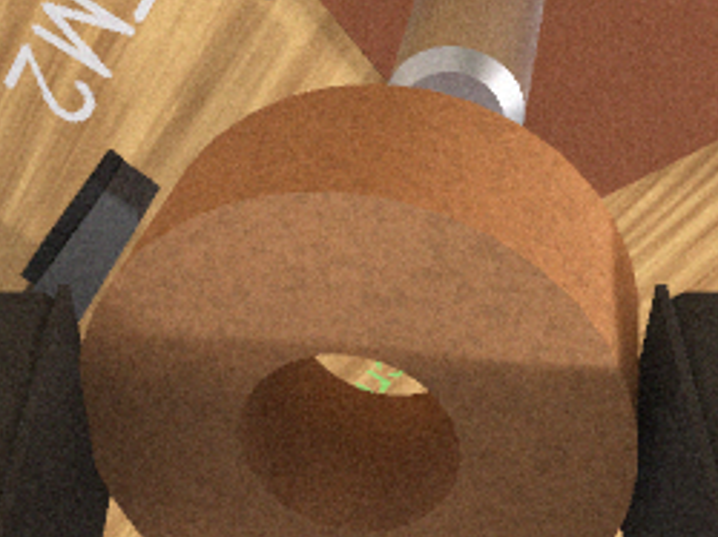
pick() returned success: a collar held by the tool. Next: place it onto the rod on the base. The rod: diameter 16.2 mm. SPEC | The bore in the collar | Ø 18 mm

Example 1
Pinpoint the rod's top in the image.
[451, 119]
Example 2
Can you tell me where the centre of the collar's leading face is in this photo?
[388, 316]
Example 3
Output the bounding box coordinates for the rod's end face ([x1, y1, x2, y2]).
[398, 71, 504, 164]
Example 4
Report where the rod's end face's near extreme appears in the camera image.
[463, 73]
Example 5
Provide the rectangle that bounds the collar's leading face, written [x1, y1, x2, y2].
[153, 82, 638, 501]
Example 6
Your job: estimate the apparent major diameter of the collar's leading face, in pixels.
492
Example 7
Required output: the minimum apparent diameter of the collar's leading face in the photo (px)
410
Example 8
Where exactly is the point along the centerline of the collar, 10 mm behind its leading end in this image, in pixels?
[369, 378]
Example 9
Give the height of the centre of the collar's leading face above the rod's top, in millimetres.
36.1
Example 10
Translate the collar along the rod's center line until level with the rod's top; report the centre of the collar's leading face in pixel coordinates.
[442, 108]
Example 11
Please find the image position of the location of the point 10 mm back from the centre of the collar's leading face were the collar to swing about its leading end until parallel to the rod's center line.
[369, 391]
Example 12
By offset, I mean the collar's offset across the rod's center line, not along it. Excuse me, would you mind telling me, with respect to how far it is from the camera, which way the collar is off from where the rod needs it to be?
Too near the camera
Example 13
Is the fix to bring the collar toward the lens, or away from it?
Away from the lens, 1.2 mm.
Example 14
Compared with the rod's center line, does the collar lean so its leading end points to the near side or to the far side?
far side
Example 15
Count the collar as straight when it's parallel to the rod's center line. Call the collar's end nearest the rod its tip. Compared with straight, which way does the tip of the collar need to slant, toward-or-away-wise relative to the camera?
Toward the camera
